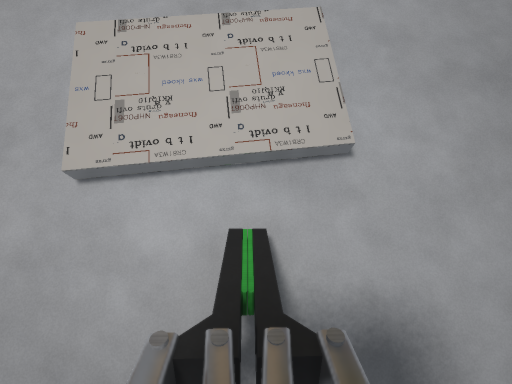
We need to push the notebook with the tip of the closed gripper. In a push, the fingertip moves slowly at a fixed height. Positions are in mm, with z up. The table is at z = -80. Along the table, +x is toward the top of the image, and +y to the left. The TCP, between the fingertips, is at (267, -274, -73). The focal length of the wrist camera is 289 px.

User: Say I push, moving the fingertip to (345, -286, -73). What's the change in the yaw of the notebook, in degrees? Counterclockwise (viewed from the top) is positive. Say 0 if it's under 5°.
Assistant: 23
